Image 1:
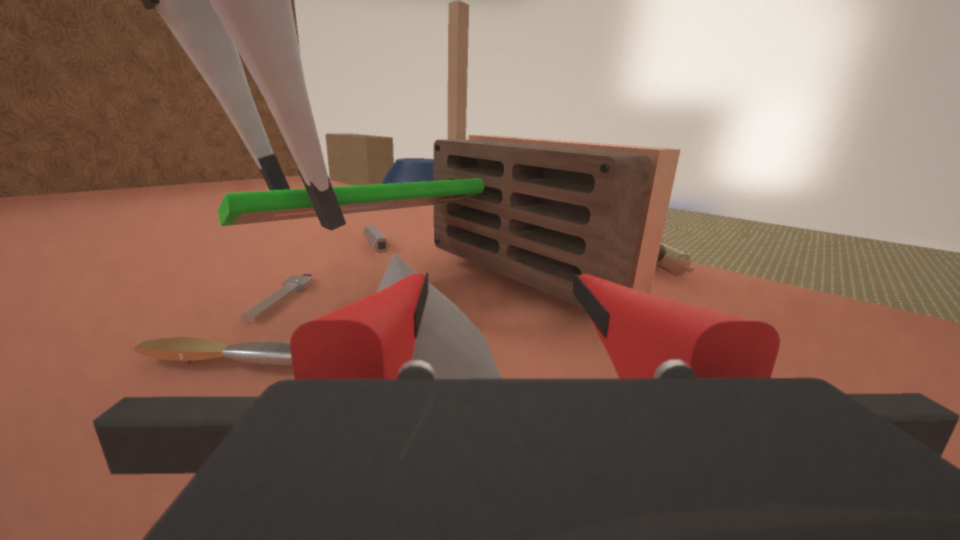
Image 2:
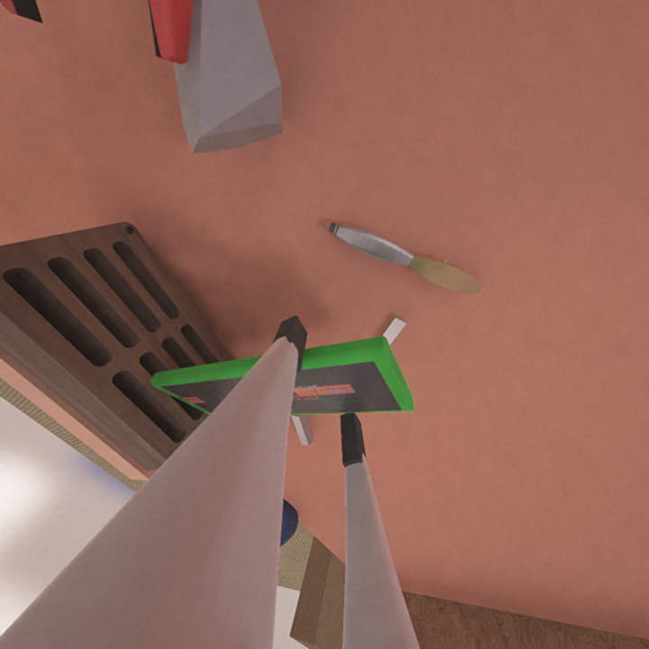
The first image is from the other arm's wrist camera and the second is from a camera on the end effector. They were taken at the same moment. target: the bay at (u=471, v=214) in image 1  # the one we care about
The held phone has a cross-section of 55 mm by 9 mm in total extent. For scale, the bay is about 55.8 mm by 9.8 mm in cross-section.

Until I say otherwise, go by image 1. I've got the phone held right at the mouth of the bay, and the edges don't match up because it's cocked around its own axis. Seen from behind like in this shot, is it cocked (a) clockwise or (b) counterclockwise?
b
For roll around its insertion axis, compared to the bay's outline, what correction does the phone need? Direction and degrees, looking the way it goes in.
Clockwise 19°
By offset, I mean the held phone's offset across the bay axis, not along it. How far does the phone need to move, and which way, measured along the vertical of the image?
16 mm toward the bottom
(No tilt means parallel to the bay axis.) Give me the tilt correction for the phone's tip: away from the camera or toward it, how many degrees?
Away from the camera, 4°
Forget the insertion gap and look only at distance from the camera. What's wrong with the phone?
Too far from the camera.
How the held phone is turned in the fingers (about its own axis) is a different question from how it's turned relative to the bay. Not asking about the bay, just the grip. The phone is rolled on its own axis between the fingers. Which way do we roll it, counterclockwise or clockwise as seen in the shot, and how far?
Clockwise, 19°
